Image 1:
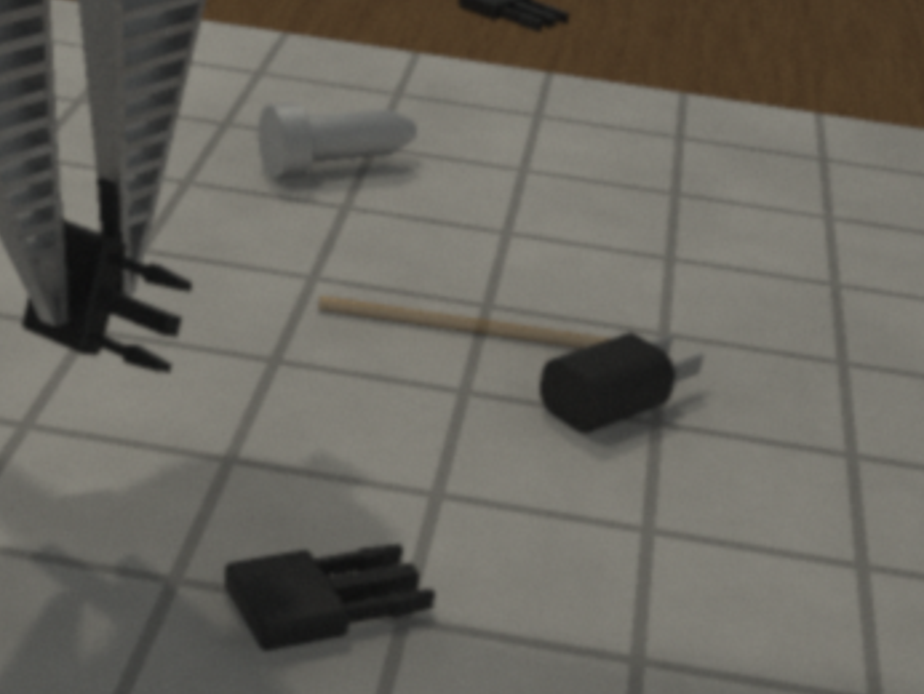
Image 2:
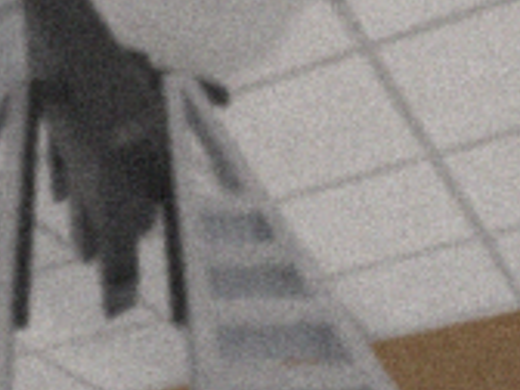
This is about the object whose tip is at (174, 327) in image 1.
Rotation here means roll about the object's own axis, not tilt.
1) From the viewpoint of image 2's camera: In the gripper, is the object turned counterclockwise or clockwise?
counterclockwise
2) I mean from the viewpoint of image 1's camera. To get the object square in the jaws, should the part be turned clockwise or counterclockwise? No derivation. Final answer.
counterclockwise
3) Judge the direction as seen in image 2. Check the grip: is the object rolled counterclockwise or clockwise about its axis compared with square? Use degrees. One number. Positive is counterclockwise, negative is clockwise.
+24
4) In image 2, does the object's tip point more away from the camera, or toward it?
away
